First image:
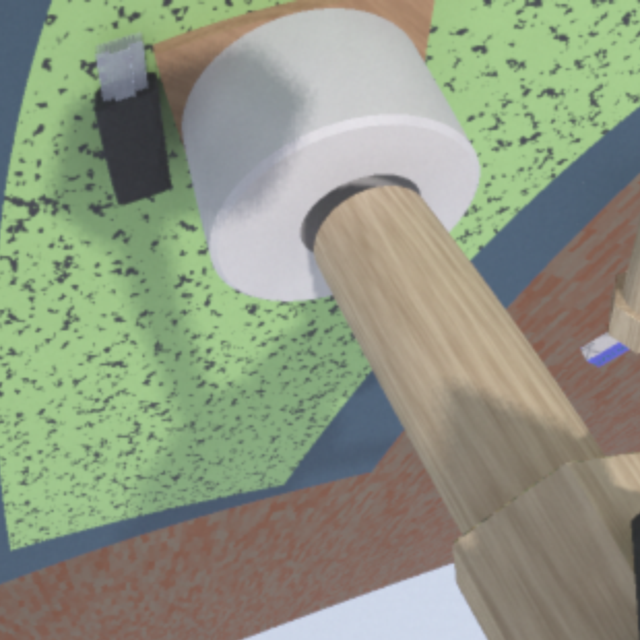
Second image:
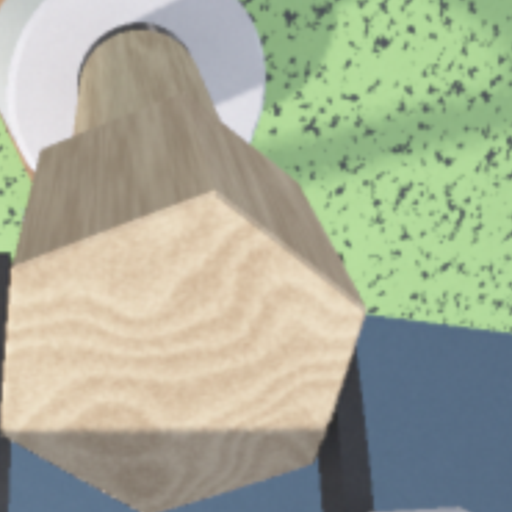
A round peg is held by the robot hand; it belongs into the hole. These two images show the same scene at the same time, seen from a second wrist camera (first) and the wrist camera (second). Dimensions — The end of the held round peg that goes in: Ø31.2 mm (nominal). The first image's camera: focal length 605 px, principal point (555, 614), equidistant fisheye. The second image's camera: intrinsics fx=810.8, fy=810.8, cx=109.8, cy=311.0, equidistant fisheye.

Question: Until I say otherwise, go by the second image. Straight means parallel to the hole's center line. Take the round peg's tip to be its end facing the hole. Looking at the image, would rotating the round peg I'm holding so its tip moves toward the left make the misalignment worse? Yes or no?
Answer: No

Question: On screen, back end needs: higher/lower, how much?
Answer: Higher, 2°
